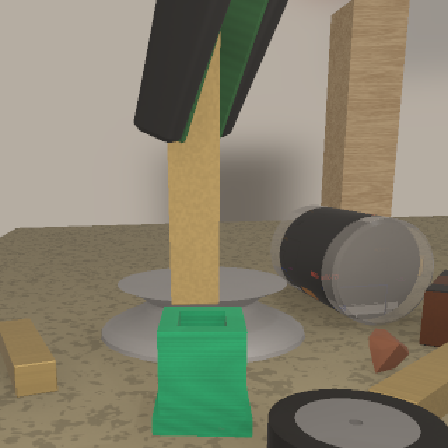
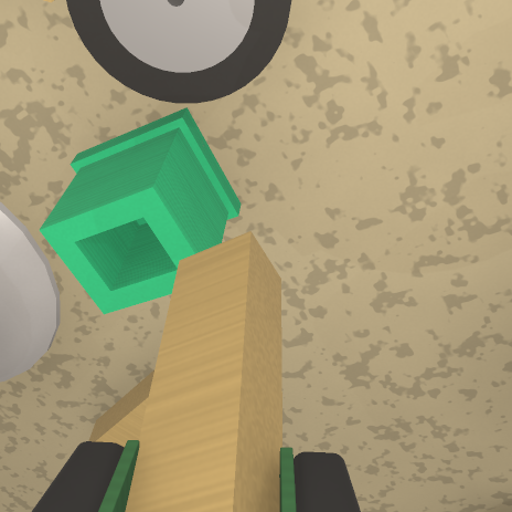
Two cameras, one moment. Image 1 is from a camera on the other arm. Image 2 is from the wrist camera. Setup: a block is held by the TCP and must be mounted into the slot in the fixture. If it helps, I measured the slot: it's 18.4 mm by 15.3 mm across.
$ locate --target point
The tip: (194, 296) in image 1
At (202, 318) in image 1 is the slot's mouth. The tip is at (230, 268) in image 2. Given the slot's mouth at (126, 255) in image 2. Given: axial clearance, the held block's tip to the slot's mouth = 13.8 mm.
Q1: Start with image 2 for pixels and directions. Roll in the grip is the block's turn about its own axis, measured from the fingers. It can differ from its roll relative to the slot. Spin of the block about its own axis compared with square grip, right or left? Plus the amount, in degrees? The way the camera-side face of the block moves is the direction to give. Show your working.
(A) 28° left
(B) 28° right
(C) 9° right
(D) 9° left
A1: Across its tip, its midline runs from (197, 281) to (264, 254)
Square in the fingers, that would run from (192, 267) to (268, 269)
So it's rolled about 28° left
So: A
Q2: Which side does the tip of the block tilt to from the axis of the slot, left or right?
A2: left
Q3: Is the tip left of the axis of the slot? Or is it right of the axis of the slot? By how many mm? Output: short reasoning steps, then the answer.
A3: Tip at (230, 268), slot at (126, 255)
Gap along the axis ≈ 13.8 mm
Pushed straight in, it lands at (238, 226)
Its miss has a component of 97.7 px right
Scale that way ≈ 4.63 px/mm
Offset = 97.7 / 4.63 = 21.1 mm
So: right, 21.1 mm
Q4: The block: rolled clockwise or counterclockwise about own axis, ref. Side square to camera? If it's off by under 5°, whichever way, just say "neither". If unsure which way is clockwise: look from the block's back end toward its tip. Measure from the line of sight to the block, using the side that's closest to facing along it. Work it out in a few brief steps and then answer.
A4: Across its tip, its midline runs from (197, 281) to (264, 254)
Square to the camera, that would run from (192, 264) to (268, 272)
So it's rolled about 34° counterclockwise
So: counterclockwise
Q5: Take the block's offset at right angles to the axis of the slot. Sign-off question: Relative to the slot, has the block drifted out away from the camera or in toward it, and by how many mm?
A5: In toward the camera, 17.4 mm
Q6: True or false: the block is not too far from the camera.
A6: True
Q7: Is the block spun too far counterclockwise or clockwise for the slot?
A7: Counterclockwise
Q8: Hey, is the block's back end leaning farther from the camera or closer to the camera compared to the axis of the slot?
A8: closer
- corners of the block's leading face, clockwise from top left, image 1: (173, 289), (214, 288), (217, 304), (173, 305)
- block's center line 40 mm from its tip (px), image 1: (192, 141)
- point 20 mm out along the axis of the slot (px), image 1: (202, 256)
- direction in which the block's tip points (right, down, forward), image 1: [0.03, 0.94, 0.34]
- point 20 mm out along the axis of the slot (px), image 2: (98, 319)
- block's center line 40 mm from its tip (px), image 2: (210, 454)
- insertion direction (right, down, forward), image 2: [0.13, -0.54, 0.83]
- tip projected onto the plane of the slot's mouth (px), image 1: (194, 344)
